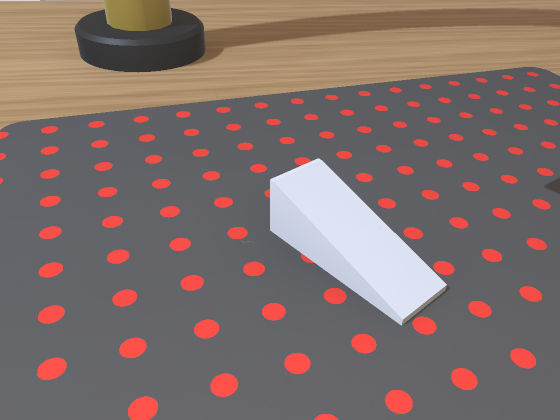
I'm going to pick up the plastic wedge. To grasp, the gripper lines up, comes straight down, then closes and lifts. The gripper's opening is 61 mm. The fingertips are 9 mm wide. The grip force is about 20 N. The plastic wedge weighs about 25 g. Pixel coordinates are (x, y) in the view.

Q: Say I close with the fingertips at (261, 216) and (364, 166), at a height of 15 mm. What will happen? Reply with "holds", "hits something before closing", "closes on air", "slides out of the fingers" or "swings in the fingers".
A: holds
